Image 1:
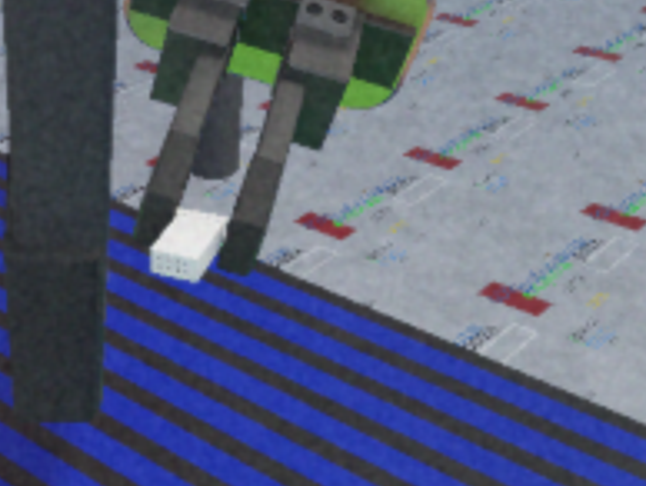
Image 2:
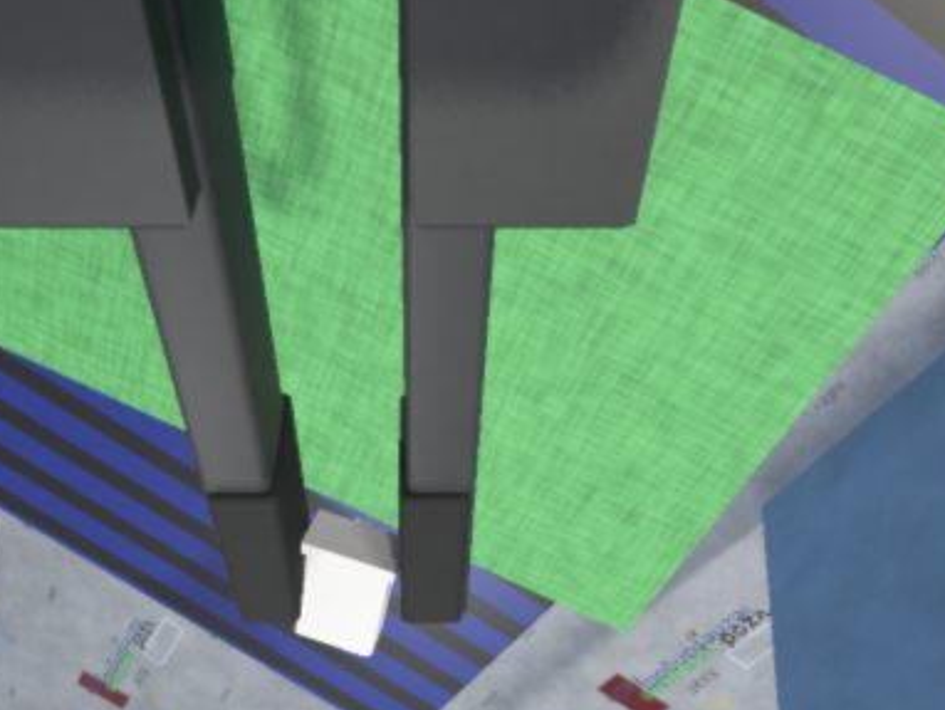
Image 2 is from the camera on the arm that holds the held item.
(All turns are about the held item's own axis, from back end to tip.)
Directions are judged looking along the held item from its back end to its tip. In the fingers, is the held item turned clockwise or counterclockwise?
clockwise
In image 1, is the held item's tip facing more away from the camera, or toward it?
toward
